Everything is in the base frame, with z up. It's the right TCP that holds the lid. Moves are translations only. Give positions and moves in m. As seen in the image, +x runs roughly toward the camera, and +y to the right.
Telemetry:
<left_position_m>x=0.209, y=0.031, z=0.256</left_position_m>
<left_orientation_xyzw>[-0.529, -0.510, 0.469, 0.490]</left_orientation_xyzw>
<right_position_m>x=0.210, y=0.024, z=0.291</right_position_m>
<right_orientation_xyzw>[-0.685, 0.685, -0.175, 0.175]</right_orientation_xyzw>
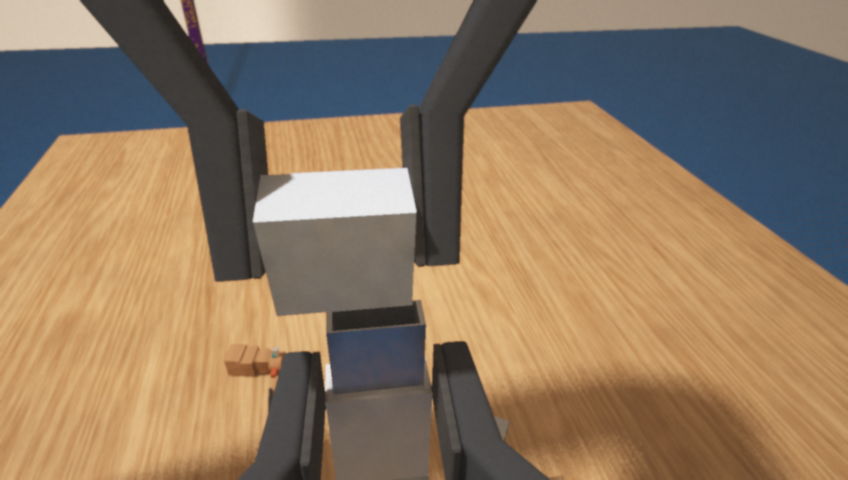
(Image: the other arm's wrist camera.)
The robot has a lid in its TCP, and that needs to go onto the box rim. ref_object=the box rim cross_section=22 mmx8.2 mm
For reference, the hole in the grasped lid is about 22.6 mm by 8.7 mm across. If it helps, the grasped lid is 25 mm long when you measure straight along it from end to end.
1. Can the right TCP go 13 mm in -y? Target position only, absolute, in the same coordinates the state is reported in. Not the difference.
x=0.210, y=0.011, z=0.291
